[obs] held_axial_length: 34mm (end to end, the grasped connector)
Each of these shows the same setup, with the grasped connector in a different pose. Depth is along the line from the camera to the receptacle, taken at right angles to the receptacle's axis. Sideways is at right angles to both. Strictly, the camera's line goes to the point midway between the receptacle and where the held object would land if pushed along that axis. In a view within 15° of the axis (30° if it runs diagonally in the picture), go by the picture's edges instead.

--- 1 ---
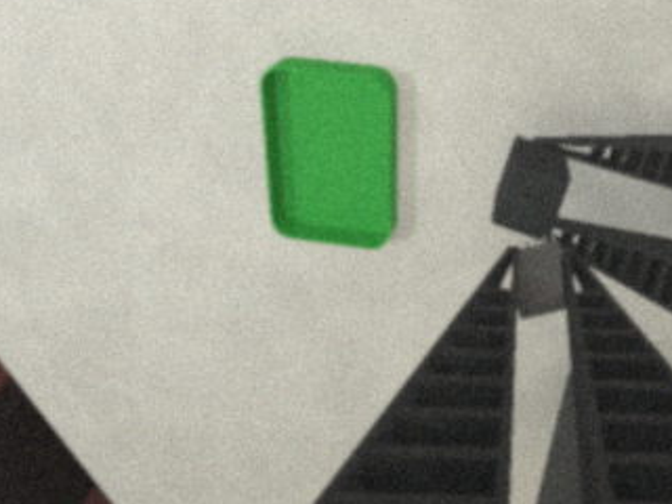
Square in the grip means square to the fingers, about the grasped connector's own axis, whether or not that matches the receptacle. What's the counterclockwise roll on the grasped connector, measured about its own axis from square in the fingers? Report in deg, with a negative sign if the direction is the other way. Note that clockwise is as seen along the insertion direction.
15
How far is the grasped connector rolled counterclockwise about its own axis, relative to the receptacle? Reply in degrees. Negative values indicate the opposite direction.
33

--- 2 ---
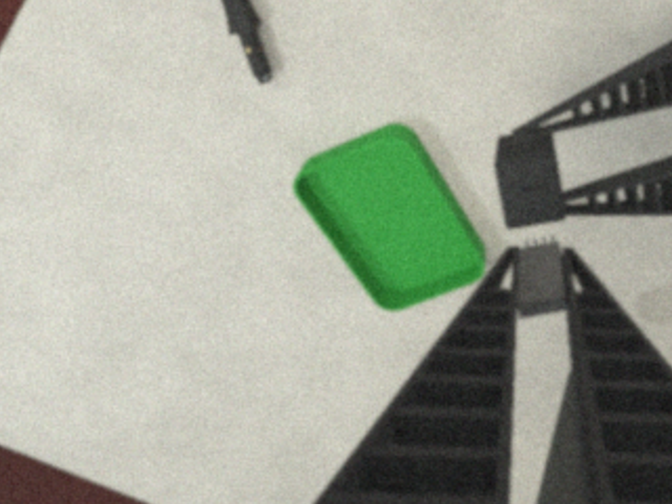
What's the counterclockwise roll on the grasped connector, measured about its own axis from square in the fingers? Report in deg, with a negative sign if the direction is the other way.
12
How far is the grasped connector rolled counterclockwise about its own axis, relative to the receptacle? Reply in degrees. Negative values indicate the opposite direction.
1

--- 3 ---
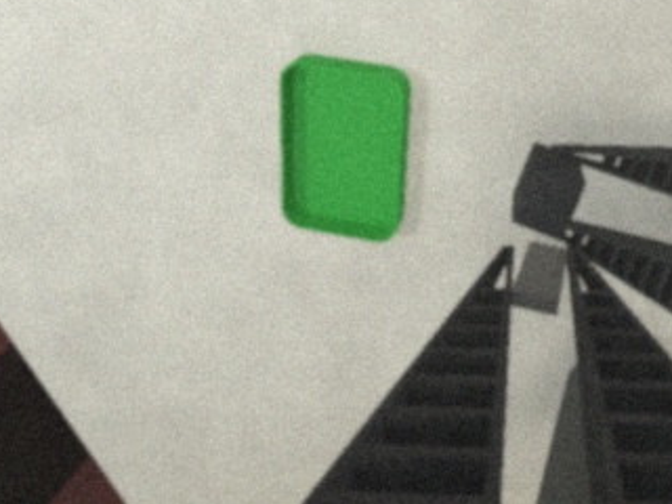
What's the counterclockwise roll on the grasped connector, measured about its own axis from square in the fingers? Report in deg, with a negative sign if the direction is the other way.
-6
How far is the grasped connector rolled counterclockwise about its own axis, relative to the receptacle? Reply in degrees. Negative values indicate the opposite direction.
15

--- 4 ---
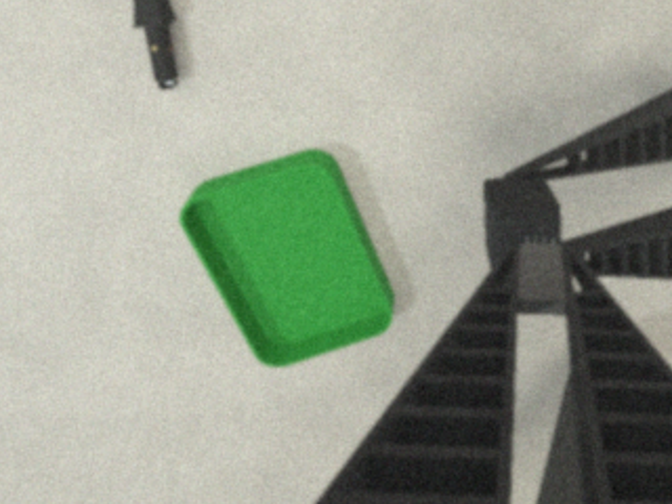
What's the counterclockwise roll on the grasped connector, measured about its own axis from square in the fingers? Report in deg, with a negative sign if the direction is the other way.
0
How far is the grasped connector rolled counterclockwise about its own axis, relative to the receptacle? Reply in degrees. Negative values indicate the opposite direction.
-4

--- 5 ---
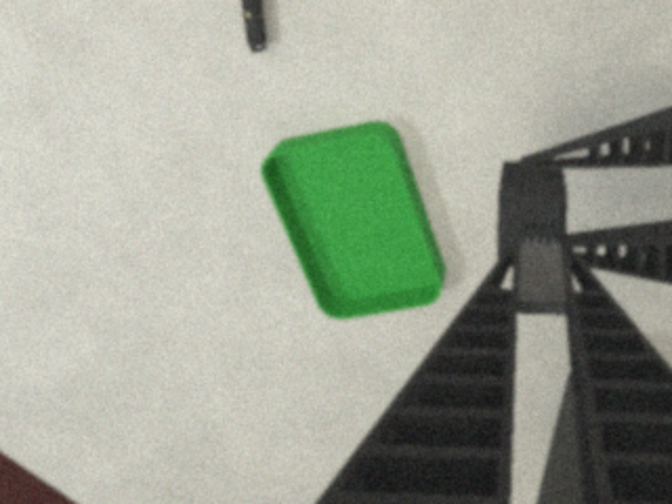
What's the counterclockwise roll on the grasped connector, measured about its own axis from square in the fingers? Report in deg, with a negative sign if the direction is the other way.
0
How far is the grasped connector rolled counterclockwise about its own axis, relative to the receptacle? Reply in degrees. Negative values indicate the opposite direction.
0

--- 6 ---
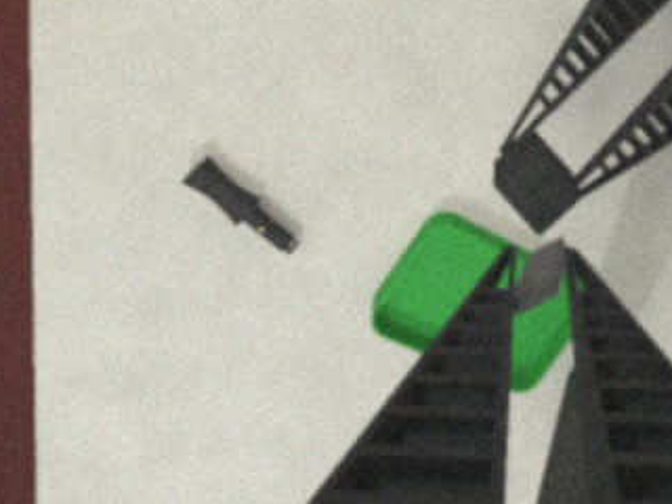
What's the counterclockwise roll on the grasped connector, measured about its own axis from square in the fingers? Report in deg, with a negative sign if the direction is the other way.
32
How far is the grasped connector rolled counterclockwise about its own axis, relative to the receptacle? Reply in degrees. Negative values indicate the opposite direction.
-11

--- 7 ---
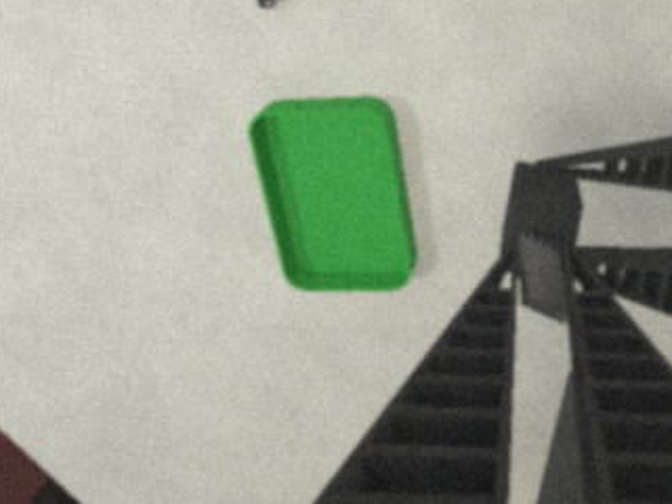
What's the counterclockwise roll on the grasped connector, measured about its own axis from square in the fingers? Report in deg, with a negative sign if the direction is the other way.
-25
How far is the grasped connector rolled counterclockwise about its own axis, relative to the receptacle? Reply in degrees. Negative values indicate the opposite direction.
-16
